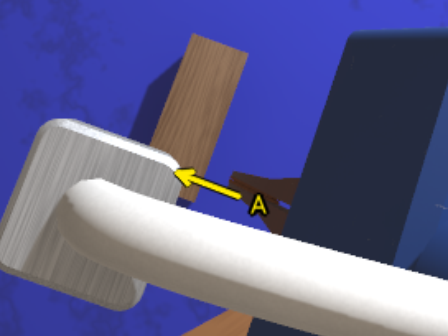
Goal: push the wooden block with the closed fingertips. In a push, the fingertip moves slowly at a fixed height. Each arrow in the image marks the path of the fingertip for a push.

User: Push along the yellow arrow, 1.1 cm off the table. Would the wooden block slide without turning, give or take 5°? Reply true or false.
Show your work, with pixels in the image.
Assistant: The push goes from (238, 196) to (178, 173).
In the image, it goes mostly left.
The center of mass is at (194, 117).
The push's line passes below the center of mass.
Pushing left, below the center of mass, turns it clockwise.
Answer: false
